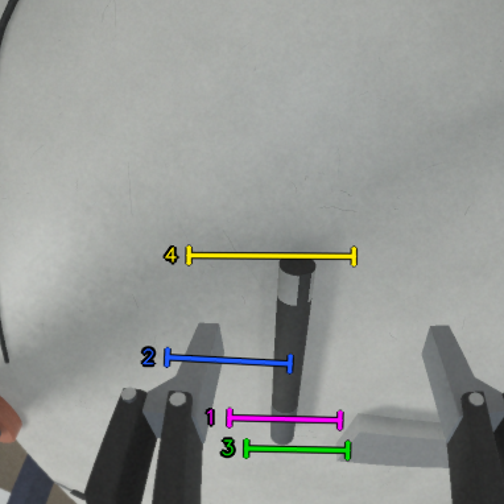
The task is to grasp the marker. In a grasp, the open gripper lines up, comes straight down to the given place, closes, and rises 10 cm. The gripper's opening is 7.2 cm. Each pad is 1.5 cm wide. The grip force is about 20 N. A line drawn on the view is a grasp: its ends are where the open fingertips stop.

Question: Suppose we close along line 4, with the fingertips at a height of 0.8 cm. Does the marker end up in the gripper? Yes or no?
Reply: Yes
